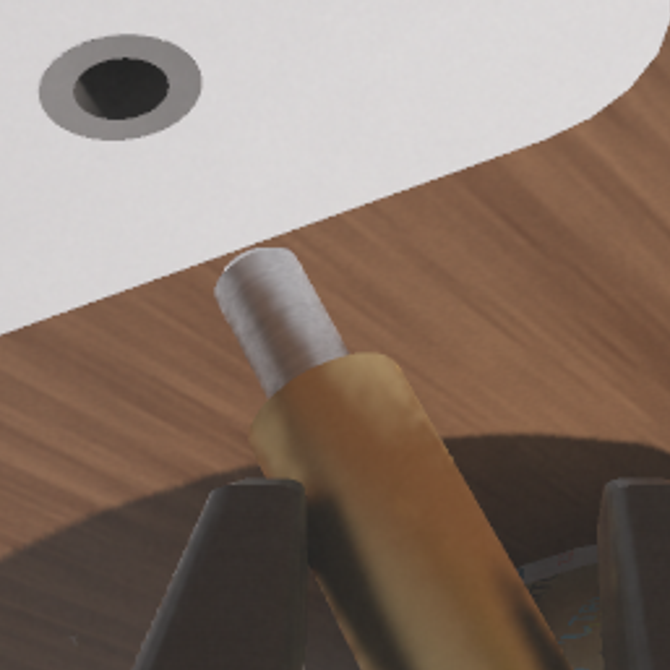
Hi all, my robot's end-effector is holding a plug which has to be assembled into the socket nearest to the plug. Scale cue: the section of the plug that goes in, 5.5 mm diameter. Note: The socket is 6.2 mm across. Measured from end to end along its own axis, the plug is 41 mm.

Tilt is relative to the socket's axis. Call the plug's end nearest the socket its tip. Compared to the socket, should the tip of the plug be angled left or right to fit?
Right.

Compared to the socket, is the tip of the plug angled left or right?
Left.

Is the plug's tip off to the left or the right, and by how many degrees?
The left, 15.4°

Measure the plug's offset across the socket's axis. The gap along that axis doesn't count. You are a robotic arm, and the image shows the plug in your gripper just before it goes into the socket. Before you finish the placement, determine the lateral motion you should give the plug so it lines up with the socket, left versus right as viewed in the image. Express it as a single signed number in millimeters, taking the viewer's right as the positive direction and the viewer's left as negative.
-6.5 mm

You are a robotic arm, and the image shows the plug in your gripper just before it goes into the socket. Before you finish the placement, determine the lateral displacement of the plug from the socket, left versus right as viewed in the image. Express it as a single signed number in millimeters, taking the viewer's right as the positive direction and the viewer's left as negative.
+6.5 mm
